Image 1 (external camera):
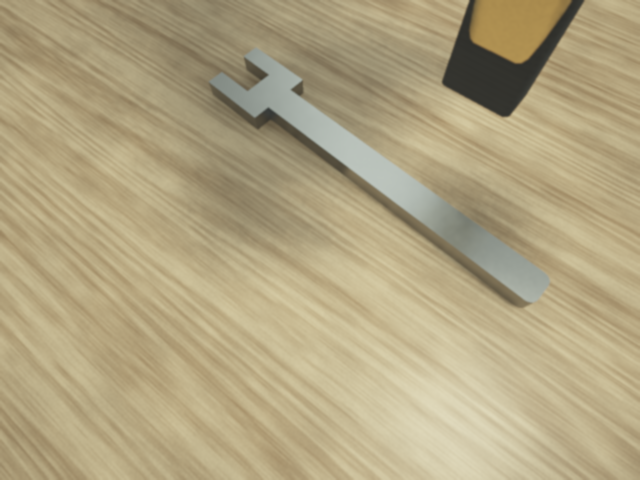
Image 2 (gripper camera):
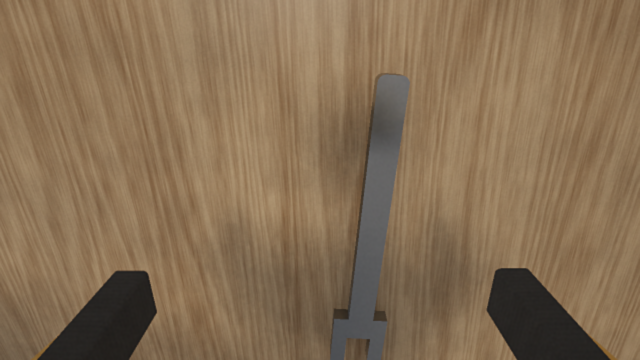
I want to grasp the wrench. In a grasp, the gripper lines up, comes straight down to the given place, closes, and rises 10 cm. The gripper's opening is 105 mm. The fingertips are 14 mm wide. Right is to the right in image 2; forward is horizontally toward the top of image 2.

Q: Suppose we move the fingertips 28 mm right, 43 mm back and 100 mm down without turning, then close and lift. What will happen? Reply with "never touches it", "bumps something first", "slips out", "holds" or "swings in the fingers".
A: holds
